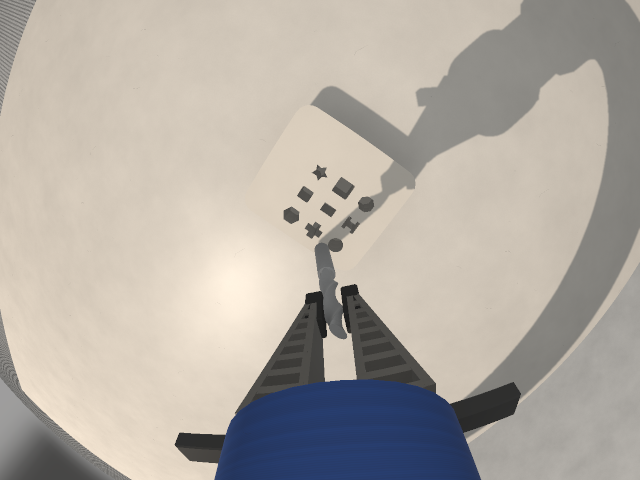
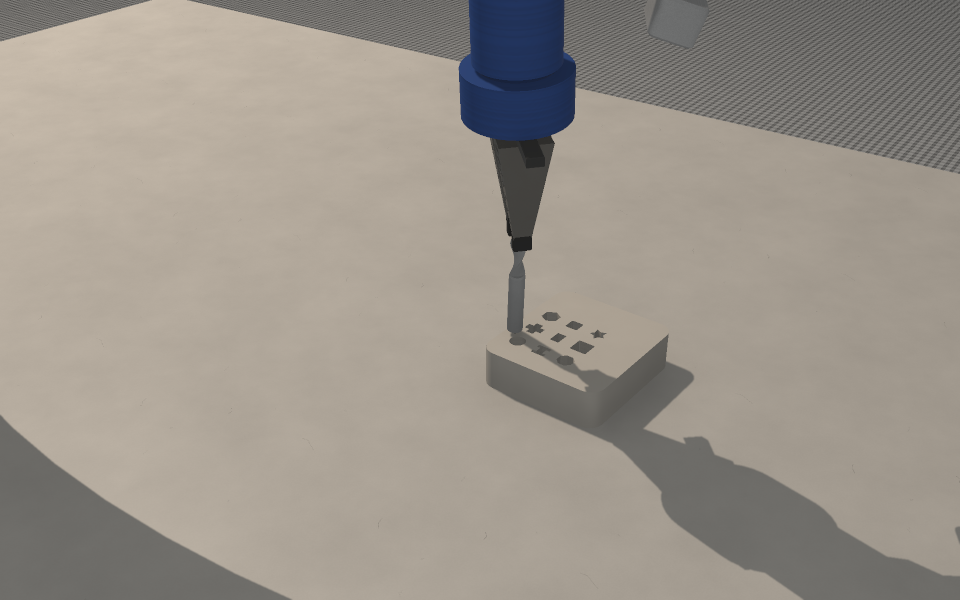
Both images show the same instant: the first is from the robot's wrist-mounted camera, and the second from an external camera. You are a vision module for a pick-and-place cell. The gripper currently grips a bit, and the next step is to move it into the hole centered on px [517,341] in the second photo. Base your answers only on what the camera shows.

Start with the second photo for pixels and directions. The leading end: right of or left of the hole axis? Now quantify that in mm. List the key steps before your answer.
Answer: Leading end at (514, 329), hole at (517, 341)
Gap along the axis ≈ 2.8 mm
Pushed straight in, it lands at (514, 332)
Its miss has a component of 3.1 px left
Scale that way ≈ 1.56 px/mm
Offset = 3.1 / 1.56 = 2.0 mm
So: 2.0 mm left

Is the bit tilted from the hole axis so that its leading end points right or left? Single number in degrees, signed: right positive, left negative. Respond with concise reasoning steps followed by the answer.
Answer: Leading end at (514, 329)
50 mm back along its center line: (517, 268)
If it were straight, that would be at (516, 260)
The difference has a component of 1.6 px right
At about 1.62 px/mm, that's 1.6 / 1.62 = 1.0 mm
Its tail end leans asin(1.0 / 50) = 1° that way, so its leading end points left
So: -1

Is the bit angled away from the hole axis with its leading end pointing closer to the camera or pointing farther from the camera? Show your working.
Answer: Leading end at (514, 329)
50 mm back along its center line: (517, 268)
If it were straight, that would be at (516, 260)
The difference has a component of 6.4 px closer to the camera
At about 0.77 px/mm, that's 6.4 / 0.77 = 8.3 mm
Its tail end leans asin(8.3 / 50) = 10° that way, so its leading end points farther from the camera
So: Farther

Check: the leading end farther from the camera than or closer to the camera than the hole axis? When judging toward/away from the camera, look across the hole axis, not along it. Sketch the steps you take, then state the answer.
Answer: The second photo: leading end at (514, 329), hole at (517, 341)
The first photo: leading end at (321, 249), hole at (335, 245)
Let g be the gap along the axis, d the offset away from the second photo's camera, and s the offset to the right in the second photo
s ≈ -2.0 mm
In the second photo it looks 7.6 mm out along the axis: 0.84 g + 0.54 d = 7.6
In the first photo it looks -9.4 mm across the axis (right is positive): -0.99 d - 0.16 s = -9.4
Solving: g = 2.7 mm, d = 9.8 mm
So: Farther
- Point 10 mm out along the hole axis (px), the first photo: (334, 250)
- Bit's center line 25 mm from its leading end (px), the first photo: (324, 262)
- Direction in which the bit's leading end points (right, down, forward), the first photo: [-0.06, -0.29, 0.96]
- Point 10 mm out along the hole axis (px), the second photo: (517, 327)
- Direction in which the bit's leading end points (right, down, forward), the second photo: [-0.01, 0.77, 0.64]
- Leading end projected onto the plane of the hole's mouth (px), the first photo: (322, 247)
